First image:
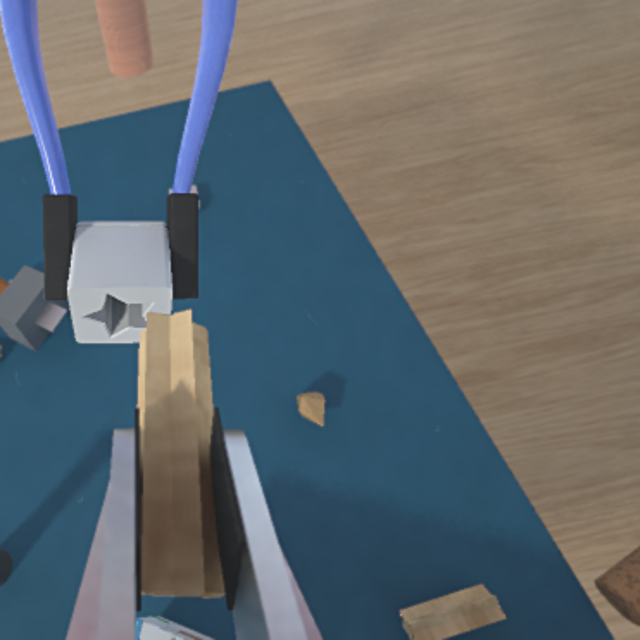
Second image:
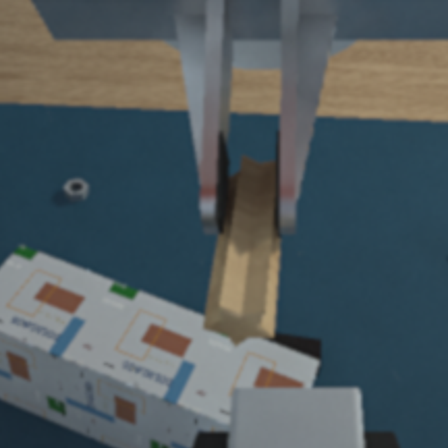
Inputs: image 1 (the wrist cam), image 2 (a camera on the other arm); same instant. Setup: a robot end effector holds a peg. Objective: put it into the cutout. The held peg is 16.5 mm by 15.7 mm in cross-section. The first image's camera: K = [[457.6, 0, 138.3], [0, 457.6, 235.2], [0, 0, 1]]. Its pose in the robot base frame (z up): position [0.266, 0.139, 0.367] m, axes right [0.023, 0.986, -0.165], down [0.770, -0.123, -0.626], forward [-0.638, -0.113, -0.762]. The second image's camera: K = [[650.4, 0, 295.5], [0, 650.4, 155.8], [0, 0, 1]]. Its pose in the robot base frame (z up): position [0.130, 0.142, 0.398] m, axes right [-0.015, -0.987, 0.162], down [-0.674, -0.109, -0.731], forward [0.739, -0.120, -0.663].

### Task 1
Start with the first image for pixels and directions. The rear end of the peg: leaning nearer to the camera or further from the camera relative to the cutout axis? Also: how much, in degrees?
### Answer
Further, 6 deg
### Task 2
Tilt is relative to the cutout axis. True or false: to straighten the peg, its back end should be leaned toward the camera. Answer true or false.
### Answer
true
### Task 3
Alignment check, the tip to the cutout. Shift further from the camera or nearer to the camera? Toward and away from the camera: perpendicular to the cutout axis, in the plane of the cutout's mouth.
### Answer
Further
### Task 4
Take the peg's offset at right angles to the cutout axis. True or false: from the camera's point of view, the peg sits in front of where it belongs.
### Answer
True
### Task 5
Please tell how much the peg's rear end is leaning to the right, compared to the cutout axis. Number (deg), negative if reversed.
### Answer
-2
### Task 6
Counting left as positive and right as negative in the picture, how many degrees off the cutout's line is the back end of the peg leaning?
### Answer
2°
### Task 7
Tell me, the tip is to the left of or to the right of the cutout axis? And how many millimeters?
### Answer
Right, 13 mm
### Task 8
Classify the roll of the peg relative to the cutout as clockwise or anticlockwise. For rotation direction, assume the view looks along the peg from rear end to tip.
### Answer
Anticlockwise
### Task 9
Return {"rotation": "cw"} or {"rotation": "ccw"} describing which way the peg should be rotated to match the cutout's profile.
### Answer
{"rotation": "cw"}
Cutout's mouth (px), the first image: (121, 317)
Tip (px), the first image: (171, 323)
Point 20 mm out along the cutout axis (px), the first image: (119, 383)
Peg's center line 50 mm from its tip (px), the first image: (176, 585)
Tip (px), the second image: (239, 328)
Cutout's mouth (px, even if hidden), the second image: (296, 411)
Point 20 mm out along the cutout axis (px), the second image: (296, 331)
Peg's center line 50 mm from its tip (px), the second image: (257, 177)
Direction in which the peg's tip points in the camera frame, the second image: [-0.04, 0.66, -0.75]
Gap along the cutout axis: 13 mm
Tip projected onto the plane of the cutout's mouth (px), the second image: (235, 383)
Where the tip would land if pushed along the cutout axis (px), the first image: (169, 281)
